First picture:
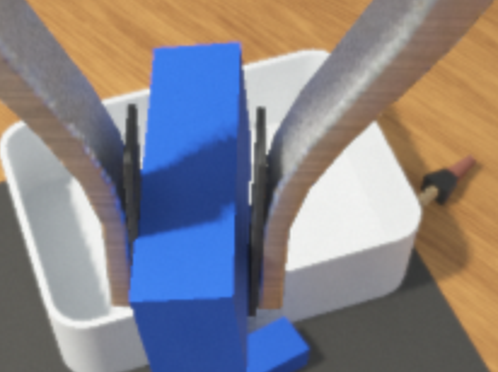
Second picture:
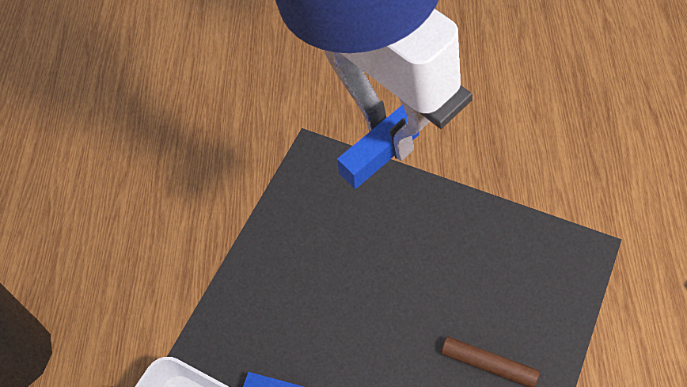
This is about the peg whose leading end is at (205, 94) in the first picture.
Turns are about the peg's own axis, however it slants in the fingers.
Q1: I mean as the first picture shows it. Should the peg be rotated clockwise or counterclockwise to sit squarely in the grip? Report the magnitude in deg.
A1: 8 degrees clockwise
